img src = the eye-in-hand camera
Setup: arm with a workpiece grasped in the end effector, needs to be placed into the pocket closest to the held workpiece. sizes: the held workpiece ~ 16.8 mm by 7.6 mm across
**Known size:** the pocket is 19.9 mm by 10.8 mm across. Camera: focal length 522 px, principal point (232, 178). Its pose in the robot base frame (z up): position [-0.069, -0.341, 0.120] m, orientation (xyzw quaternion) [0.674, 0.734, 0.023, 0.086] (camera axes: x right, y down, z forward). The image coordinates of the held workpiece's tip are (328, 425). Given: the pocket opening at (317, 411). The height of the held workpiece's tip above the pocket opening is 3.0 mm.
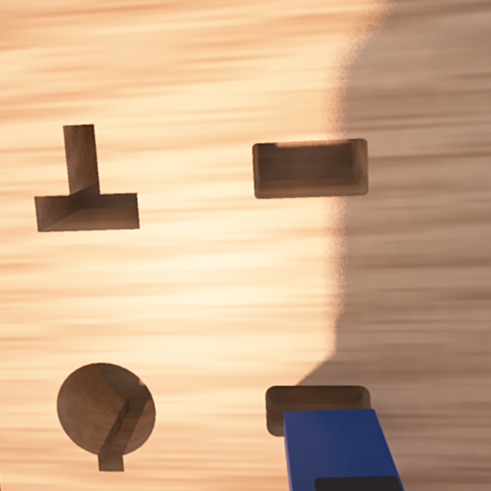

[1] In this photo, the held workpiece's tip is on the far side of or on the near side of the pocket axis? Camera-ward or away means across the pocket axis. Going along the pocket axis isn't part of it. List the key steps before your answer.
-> Leading end at (328, 425), pocket at (317, 411)
Gap along the axis ≈ 3.0 mm
Pushed straight in, it lands at (327, 415)
Its miss has a component of 4.7 px to the far side
Scale that way ≈ 4.84 px/mm
Offset = 4.7 / 4.84 = 1.0 mm
Final answer: Far side
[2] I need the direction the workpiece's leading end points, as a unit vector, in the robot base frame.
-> [-0.08, -0.08, -0.99]
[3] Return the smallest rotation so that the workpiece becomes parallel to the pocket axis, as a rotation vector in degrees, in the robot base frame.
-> [5, -4, 0]
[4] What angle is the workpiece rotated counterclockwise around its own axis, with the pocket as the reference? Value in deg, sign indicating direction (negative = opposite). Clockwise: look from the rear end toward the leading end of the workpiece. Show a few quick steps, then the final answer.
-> Across its leading end, its midline runs from (287, 426) to (370, 423)
Matched to the pocket, that would run from (287, 426) to (370, 423)
So it's rolled about 0°
Final answer: 0
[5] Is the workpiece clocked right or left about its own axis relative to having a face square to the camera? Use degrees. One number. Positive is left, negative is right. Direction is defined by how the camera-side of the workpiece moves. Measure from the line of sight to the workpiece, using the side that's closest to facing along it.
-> -11
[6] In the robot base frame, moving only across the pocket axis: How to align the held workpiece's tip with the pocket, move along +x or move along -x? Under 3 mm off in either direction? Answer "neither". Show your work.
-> Move right ≈ -1.7 mm, along [-0.22, 0.98, 0.00]
Move to the far side ≈ -1.0 mm, along [0.98, 0.22, 0.00]
x: -1.7 × -0.22 + -1.0 × 0.98 = -0.6 mm
Final answer: neither
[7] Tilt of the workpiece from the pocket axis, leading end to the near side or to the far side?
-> Near side
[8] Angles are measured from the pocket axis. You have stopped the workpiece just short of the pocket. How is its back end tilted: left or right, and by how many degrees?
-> Right, 4°
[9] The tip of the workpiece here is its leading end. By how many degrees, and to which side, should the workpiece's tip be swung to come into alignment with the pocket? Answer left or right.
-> 4 degrees, right
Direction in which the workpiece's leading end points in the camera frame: [0.02, -0.23, 0.97]
